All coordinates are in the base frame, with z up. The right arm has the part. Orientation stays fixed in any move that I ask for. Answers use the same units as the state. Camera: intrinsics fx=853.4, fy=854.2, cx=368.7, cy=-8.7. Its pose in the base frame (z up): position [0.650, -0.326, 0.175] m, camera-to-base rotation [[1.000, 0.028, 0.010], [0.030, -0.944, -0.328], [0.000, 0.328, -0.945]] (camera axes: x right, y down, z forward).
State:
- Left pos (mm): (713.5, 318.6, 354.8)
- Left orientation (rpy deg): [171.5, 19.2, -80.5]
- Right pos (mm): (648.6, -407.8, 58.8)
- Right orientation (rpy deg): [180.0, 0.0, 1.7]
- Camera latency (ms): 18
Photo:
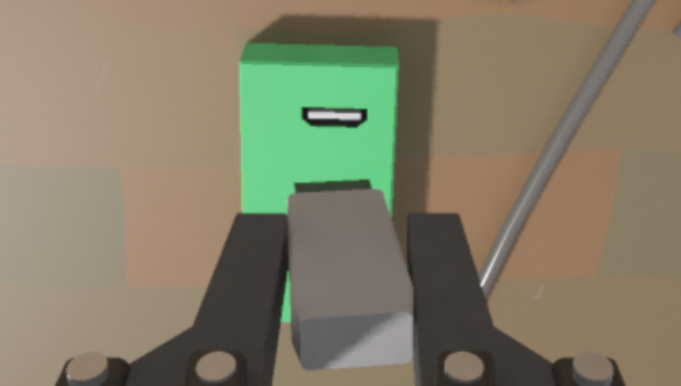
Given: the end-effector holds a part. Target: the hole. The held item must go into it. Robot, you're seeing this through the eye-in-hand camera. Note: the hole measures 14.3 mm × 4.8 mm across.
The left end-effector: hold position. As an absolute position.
(713.5, 318.6, 354.8)
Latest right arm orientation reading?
[180.0, 0.0, 1.7]
